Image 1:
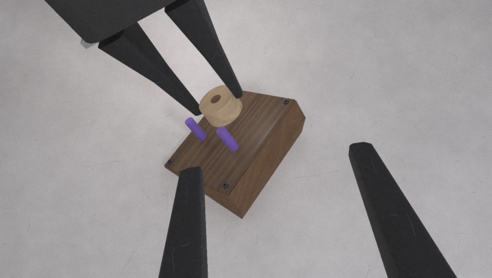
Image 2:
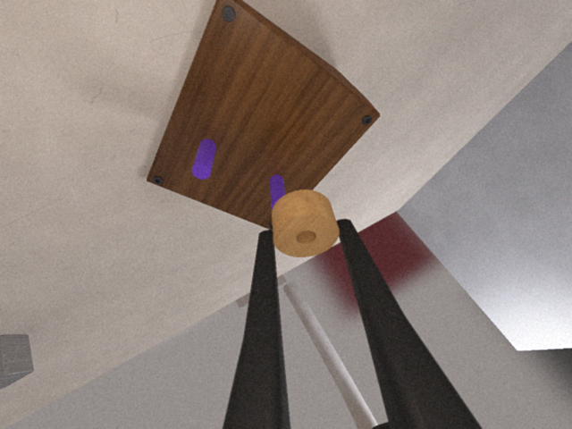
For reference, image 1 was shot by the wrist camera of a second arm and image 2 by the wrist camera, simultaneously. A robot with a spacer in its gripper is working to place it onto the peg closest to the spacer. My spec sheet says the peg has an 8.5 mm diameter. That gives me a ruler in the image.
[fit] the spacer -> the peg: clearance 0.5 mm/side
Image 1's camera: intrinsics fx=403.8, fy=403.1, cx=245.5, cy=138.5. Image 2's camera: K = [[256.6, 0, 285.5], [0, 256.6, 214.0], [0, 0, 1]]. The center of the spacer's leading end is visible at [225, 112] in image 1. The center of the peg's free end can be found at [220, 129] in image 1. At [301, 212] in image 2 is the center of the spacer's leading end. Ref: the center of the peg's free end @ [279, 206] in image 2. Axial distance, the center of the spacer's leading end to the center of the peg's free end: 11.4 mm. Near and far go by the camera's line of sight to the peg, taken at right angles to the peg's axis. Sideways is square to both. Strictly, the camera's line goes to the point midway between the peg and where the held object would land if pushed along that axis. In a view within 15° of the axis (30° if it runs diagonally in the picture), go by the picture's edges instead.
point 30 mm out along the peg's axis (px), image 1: [201, 105]
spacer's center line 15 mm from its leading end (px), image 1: [216, 100]
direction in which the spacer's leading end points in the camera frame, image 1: [0.46, 0.62, 0.64]
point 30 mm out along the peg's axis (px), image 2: [283, 249]
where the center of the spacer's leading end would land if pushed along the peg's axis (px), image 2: [299, 198]
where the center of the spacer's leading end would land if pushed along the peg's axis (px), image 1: [232, 121]

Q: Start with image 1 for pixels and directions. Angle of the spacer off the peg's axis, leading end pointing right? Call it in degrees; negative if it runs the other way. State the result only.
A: 0

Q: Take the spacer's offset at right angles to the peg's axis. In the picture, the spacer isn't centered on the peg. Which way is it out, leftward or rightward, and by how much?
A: Rightward, 12.1 mm

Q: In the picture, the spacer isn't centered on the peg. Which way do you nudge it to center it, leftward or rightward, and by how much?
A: Leftward, 12.1 mm
